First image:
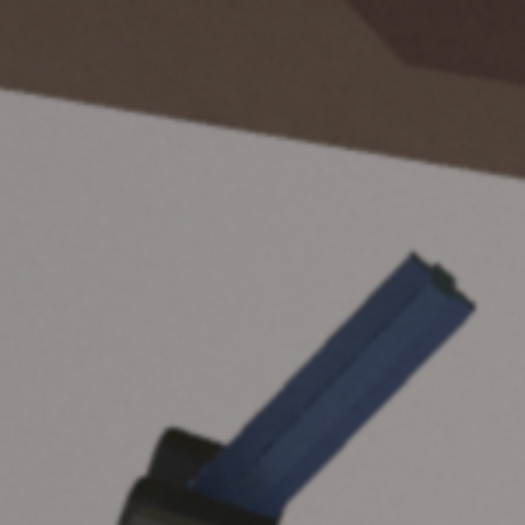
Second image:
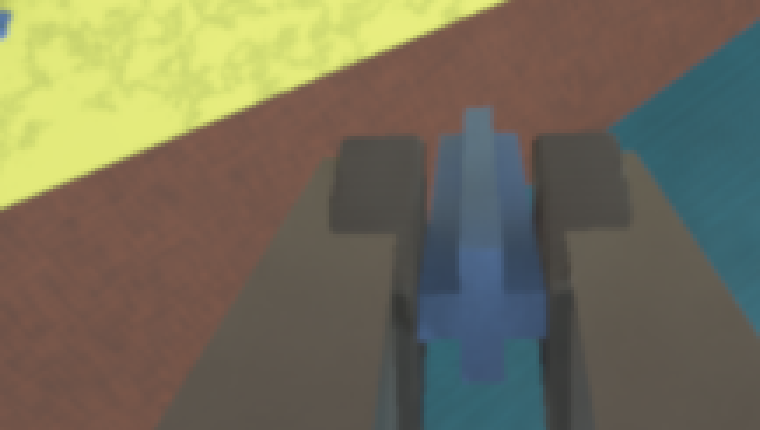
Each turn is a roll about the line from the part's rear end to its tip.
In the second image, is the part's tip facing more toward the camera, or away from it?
away
